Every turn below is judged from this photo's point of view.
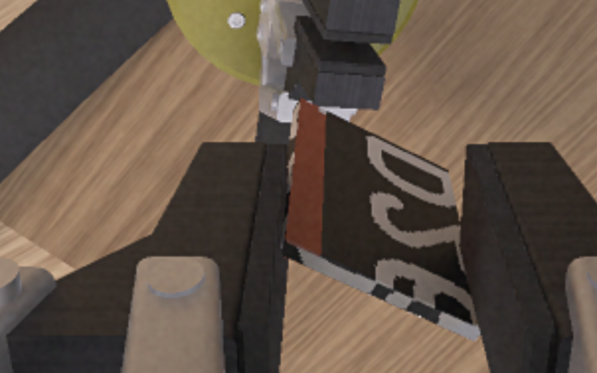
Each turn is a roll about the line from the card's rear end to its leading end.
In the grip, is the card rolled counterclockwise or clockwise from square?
Clockwise
